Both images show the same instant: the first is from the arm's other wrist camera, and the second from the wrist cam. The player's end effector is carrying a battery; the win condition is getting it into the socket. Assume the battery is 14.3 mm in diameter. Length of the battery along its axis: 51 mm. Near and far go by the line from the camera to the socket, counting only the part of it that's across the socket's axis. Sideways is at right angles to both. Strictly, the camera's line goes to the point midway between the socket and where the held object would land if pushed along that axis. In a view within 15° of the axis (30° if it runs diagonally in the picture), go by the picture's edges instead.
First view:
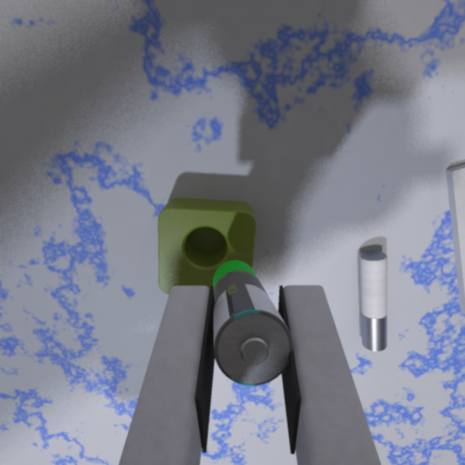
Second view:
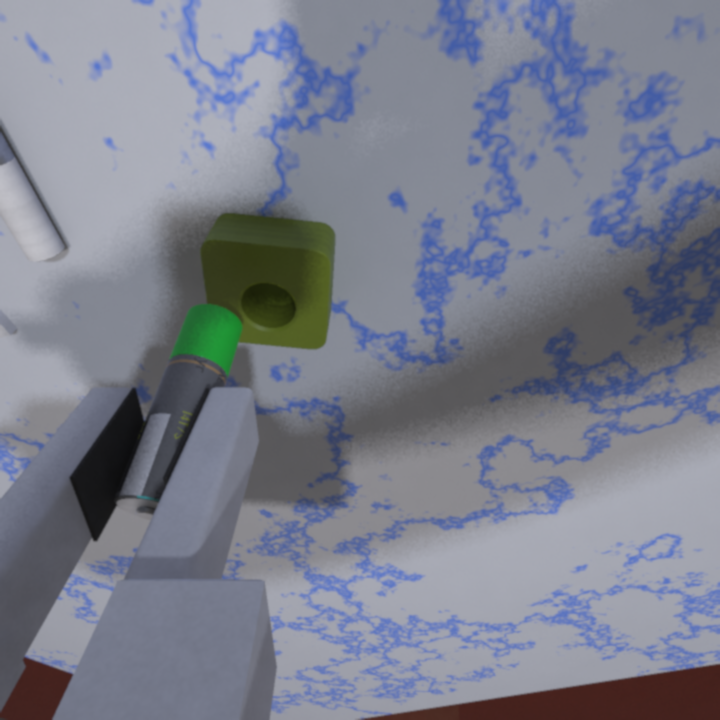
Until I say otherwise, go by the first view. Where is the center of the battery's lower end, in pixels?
(234, 281)
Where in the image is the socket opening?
(205, 248)
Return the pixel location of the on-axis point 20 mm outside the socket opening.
(201, 271)
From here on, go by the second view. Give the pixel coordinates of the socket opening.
(267, 307)
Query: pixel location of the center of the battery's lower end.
(215, 321)
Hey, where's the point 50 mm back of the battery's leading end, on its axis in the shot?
(149, 510)
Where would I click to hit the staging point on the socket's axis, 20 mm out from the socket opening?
(253, 352)
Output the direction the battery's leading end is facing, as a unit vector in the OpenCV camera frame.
[0.10, -0.81, 0.58]
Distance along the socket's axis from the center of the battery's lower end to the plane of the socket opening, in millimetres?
15.2 mm
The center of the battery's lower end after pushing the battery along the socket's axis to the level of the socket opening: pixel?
(229, 289)
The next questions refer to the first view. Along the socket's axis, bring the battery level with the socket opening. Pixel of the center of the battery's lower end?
(233, 262)
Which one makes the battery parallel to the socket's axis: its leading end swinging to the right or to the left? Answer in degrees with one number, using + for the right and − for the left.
2
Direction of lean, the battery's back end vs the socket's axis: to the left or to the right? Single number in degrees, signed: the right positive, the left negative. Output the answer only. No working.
2
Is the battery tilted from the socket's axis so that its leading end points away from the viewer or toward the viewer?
Away
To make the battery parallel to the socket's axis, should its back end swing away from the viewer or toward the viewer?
Away
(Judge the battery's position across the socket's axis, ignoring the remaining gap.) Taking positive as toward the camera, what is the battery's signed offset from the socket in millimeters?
-5.2 mm
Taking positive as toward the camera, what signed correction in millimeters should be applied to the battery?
+5.2 mm
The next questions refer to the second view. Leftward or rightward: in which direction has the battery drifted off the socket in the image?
Leftward
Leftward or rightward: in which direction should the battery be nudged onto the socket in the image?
Rightward
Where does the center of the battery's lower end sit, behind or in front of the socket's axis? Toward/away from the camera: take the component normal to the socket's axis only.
In front
